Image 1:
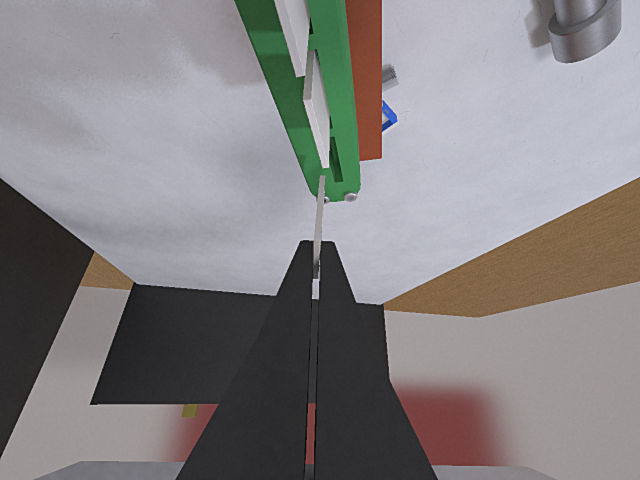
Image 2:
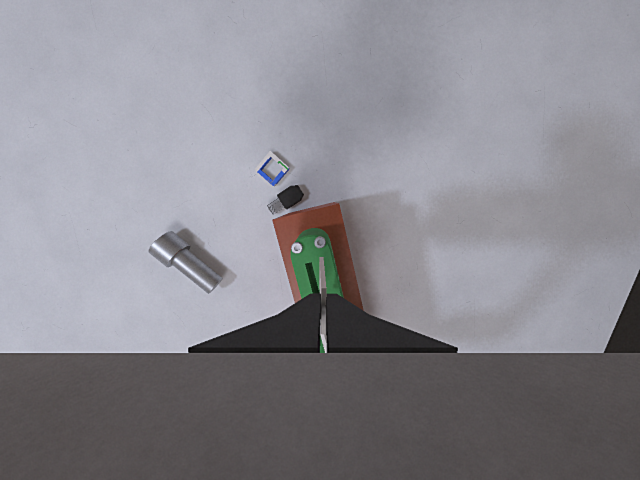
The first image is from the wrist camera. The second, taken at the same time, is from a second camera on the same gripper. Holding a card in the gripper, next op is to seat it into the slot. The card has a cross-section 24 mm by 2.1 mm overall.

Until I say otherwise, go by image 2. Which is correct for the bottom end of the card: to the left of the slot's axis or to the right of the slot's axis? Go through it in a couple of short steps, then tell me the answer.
Leading end at (321, 276), slot at (313, 283)
Gap along the axis ≈ 12.9 mm
Pushed straight in, it lands at (321, 270)
Its miss has a component of 7.0 px to the right
Scale that way ≈ 1.67 px/mm
Offset = 7.0 / 1.67 = 4.2 mm
Final answer: Right

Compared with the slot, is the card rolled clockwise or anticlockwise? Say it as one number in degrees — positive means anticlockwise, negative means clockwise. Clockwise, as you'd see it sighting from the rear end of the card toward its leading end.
-14

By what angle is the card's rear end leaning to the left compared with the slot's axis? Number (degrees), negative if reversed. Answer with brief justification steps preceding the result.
Leading end at (321, 276)
30 mm back along its center line: (323, 309)
If it were straight, that would be at (320, 297)
The difference has a component of 3.8 px to the right
At about 2.28 px/mm, that's 3.8 / 2.28 = 1.7 mm
Its rear end leans asin(1.7 / 30) = 3° that way, so its leading end points to the left
Final answer: -3

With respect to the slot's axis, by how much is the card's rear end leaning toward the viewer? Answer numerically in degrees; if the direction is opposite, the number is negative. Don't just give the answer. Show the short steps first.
Leading end at (321, 276)
30 mm back along its center line: (323, 309)
If it were straight, that would be at (320, 297)
The difference has a component of 12.5 px away from the viewer
At about 2.17 px/mm, that's 12.5 / 2.17 = 5.8 mm
Its rear end leans asin(5.8 / 30) = 11° that way, so its leading end points toward the viewer
Final answer: -11

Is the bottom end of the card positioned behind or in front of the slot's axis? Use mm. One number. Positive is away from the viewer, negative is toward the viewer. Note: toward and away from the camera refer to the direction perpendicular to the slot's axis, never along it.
-8.3

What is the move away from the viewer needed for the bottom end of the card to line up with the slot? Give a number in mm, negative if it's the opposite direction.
8.3
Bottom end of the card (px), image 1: (321, 198)
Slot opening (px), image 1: (334, 162)
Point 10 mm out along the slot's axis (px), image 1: (334, 181)
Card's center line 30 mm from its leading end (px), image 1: (316, 257)
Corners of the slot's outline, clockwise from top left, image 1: (323, 137), (334, 136), (343, 181), (334, 182)
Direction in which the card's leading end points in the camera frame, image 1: [0.05, -0.79, 0.61]
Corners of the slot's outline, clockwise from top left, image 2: (304, 263), (311, 262), (321, 302), (315, 303)
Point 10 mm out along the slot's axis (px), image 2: (312, 288)
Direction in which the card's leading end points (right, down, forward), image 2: [-0.04, -0.35, 0.93]
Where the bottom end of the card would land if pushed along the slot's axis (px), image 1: (322, 174)
